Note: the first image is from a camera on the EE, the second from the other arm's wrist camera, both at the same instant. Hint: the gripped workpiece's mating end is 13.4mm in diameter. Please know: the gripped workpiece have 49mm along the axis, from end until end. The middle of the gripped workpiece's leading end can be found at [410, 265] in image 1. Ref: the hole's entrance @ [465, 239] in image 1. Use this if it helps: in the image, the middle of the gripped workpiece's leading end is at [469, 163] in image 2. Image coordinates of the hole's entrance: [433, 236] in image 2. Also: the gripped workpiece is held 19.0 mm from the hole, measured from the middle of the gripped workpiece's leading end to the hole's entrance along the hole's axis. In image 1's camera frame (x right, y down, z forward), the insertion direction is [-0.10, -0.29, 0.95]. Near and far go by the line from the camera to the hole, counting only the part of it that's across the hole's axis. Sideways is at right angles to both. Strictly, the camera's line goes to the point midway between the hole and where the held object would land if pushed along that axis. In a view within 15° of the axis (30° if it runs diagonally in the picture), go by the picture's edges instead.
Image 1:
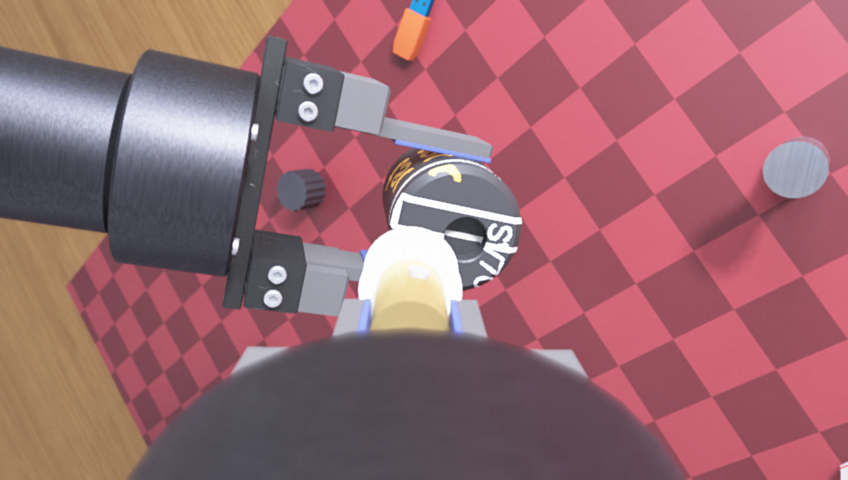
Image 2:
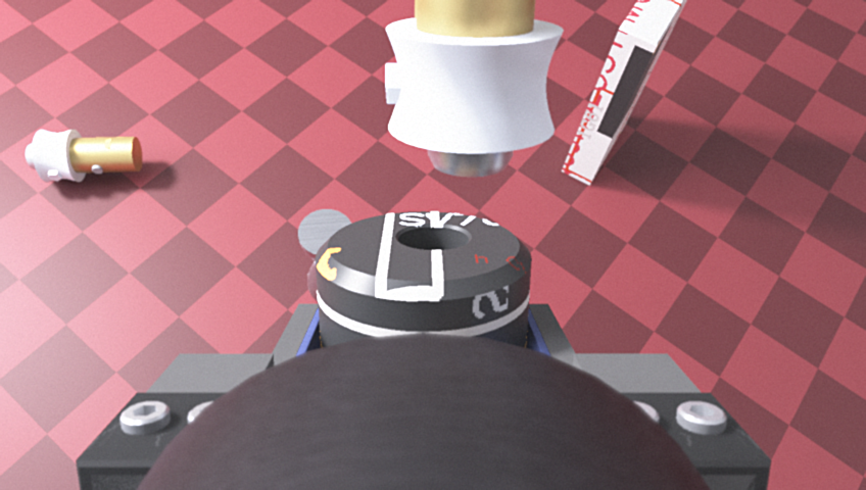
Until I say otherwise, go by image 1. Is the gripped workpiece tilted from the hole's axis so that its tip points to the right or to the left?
right

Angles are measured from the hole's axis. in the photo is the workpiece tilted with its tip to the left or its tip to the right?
right

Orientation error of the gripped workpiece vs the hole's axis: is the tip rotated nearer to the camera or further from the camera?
further
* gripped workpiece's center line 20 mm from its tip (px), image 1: [410, 290]
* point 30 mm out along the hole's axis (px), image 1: [485, 273]
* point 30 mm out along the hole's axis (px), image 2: [434, 78]
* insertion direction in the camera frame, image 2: [0.00, 0.93, 0.37]
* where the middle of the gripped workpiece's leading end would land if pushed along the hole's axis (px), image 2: [466, 273]
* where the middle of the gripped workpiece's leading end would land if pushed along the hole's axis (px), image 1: [404, 245]

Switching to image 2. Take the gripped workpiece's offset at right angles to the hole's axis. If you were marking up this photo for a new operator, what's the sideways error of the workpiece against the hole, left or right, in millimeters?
Right, 6.1 mm

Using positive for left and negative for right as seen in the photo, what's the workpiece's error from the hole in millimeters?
-6.1 mm

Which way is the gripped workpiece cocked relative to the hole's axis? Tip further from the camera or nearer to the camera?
further

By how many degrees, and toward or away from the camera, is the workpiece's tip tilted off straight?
6 degrees, away from the camera.
